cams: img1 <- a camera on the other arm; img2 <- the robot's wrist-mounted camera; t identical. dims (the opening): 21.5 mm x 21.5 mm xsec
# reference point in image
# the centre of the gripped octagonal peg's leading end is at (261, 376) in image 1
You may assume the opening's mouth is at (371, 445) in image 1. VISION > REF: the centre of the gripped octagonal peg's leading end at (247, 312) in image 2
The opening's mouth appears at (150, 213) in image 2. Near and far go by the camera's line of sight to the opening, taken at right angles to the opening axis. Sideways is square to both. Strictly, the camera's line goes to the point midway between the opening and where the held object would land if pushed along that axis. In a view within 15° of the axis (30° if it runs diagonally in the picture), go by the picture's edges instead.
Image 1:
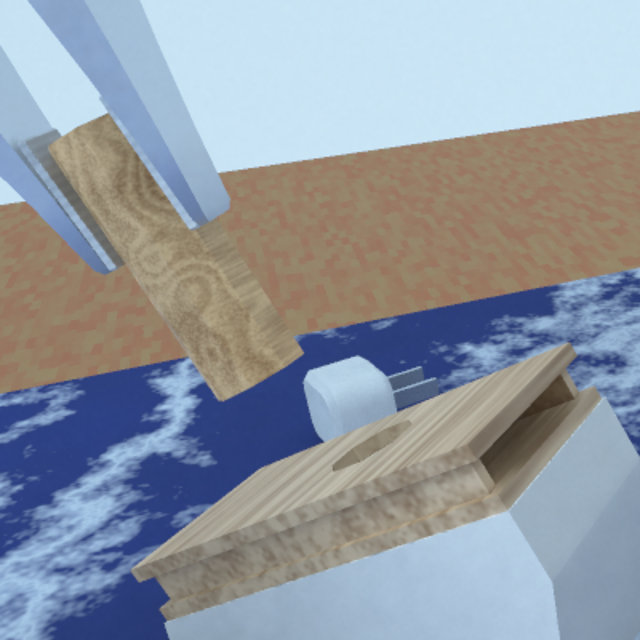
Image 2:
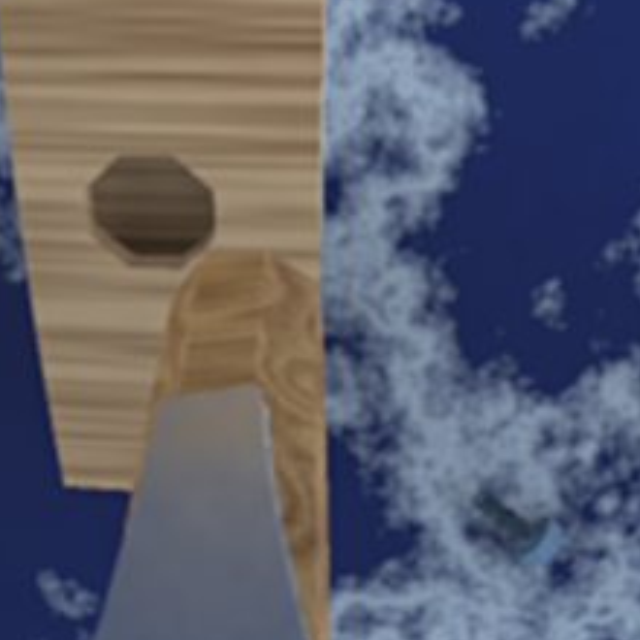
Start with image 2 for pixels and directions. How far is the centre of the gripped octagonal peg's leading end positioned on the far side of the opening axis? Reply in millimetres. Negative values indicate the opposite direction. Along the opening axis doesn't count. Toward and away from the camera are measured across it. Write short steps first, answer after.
Image 2: tip at (247, 312), opening at (150, 213)
Image 1: tip at (261, 376), opening at (371, 445)
Let g be the gap along the axis, d the offset away from image 2's camera, and s the offset to the right in image 2
s ≈ 17.2 mm
In image 2 it looks 9.7 mm out along the axis: 0.52 g + 0.85 d - 0.08 s = 9.7
In image 1 it looks 25.8 mm out along the axis: 0.98 g + 0.15 d - 0.1 s = 25.8
Solving: g = 28.8 mm, d = -4.6 mm
Answer: -4.6
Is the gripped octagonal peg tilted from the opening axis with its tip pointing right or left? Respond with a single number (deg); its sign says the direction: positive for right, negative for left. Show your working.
Tip at (247, 312)
10 mm back along its center line: (243, 356)
If it were straight, that would be at (243, 356)
The difference has a component of 0.0 px right
At about 7.62 px/mm, that's 0.0 / 7.62 = 0.0 mm
Its back end leans asin(0.0 / 10) = 0° that way
Answer: 0
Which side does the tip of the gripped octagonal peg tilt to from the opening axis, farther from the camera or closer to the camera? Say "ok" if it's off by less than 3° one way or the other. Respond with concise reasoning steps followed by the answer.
If it were straight, the gripped octagonal peg would be seen about 36° from end-on
It's seen about 36° from end-on
Its back end leans 36 - 36 = 0°
Answer: ok
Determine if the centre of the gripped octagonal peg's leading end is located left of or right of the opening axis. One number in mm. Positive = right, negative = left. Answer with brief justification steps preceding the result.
Tip at (247, 312), opening at (150, 213)
Gap along the axis ≈ 28.5 mm
Pushed straight in, it lands at (257, 212)
Its miss has a component of 104.3 px right
Scale that way ≈ 6.07 px/mm
Offset = 104.3 / 6.07 = 17.2 mm
Answer: 17.2
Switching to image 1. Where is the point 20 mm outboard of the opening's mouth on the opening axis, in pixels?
(327, 375)
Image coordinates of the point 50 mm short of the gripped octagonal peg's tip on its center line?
(128, 176)
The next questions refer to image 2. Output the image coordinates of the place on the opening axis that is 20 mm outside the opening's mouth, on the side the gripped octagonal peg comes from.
(132, 280)
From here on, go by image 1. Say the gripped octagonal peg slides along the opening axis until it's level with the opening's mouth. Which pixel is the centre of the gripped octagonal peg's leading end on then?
(330, 481)
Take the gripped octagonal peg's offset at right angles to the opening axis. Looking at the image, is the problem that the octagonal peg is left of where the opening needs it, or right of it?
It's left of it.
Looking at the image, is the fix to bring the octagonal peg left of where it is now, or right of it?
The fix is to bring it right.
